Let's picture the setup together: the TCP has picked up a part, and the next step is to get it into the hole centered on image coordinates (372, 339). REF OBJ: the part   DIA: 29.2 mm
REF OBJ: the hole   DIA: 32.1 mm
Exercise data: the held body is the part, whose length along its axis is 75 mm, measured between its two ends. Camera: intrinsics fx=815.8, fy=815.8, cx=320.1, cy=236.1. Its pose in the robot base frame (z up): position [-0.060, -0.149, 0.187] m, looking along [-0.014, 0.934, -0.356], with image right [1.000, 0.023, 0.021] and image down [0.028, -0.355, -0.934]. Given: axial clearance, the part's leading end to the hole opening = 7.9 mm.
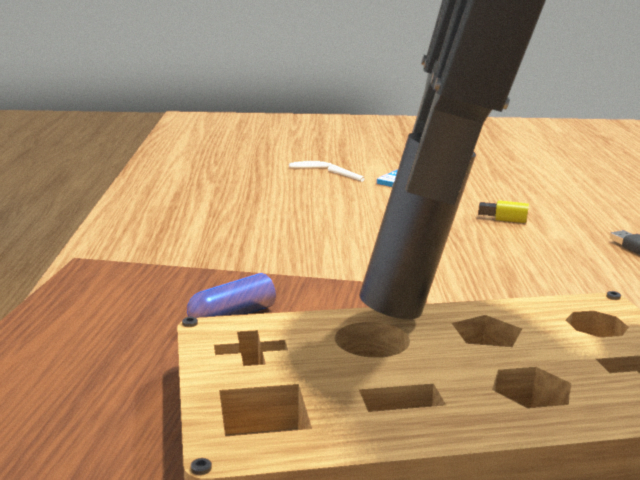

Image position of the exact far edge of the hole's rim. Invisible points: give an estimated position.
(373, 322)
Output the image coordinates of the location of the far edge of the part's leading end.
(390, 290)
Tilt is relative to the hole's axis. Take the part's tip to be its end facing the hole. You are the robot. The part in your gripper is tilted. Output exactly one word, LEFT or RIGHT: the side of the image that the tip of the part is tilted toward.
LEFT
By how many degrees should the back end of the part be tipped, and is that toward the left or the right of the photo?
13.6°, toward the left.
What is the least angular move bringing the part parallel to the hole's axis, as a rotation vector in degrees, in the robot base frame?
[1, -14, 0]
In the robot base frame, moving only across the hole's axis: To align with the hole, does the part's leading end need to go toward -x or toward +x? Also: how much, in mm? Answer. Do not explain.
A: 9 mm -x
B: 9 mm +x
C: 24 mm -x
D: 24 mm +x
A
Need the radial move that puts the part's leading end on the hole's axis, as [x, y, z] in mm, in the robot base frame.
[-8.5, -19.2, 0.0]
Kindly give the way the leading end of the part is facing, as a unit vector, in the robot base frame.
[-0.24, -0.02, -0.97]
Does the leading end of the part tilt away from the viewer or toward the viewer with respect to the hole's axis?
toward
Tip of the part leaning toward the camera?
Yes
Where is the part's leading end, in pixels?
(390, 303)
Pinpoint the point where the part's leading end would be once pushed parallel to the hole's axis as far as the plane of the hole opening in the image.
(389, 319)
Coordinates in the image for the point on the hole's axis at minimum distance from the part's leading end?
(373, 322)
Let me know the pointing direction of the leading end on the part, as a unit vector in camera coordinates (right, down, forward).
[-0.26, 0.91, 0.33]
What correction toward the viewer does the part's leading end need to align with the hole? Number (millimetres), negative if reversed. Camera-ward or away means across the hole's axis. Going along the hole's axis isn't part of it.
20
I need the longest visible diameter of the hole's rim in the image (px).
75 px
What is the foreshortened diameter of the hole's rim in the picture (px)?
35 px
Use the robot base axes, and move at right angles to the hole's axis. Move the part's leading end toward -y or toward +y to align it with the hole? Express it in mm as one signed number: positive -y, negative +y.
19
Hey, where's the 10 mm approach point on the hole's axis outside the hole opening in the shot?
(373, 317)
